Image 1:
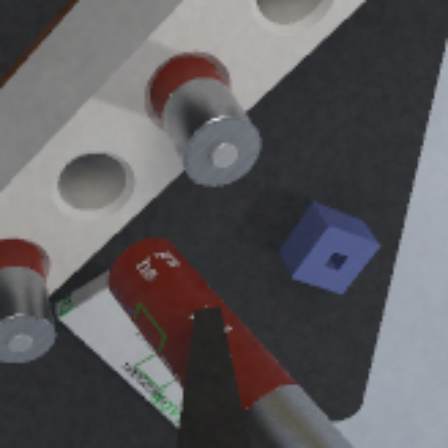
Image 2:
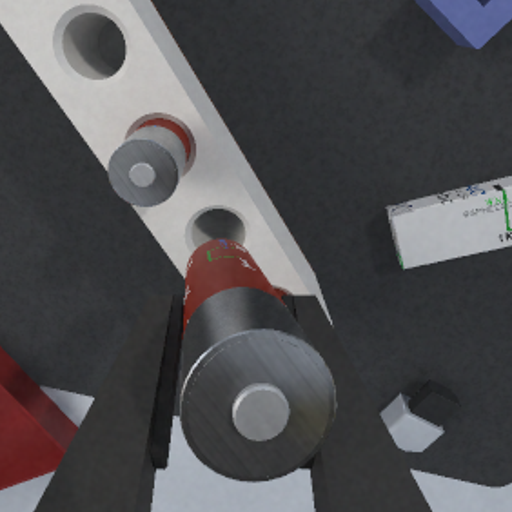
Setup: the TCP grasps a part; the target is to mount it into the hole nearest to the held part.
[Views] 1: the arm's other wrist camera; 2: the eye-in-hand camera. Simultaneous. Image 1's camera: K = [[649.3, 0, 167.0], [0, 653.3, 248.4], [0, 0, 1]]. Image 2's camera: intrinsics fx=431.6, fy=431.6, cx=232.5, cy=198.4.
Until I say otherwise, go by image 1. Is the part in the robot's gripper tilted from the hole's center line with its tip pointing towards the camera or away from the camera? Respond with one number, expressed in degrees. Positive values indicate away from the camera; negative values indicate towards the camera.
-5
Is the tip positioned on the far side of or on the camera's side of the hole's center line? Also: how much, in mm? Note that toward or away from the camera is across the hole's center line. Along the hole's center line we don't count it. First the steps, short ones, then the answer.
Image 1: tip at (140, 267), hole at (93, 187)
Image 2: tip at (220, 272), hole at (218, 236)
Let g be the gap along the axis, d the offset away from image 1's camera, and s the offset to the right in image 1
s ≈ 5.0 mm
In image 1 it looks 21.1 mm out along the axis: 0.6 g + 0.8 d - 0.02 s = 21.1
In image 2 it looks 1.4 mm across the axis (right is positive): 1.0 d - 0.06 s = 1.4
Solving: g = 33.1 mm, d = 1.7 mm
Answer: far side, 1.7 mm
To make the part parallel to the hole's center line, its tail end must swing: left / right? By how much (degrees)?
left, 16°
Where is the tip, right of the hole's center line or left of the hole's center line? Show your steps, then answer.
Tip at (140, 267), hole at (93, 187)
Gap along the axis ≈ 32.9 mm
Pushed straight in, it lands at (112, 186)
Its miss has a component of 18.4 px right
Scale that way ≈ 3.71 px/mm
Offset = 18.4 / 3.71 = 5.0 mm
Answer: right
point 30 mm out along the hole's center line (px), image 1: (116, 261)
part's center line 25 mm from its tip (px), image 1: (200, 340)
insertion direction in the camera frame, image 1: [-0.26, -0.65, 0.72]
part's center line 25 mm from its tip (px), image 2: (229, 301)
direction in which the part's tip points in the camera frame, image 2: [-0.10, -0.07, 0.99]
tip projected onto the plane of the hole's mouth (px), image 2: (223, 223)
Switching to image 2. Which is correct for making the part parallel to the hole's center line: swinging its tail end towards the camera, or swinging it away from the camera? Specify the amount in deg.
away, 16°
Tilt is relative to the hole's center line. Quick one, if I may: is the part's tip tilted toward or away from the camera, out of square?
Away
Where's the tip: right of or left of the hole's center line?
right
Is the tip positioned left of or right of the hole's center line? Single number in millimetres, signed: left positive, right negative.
-1.4
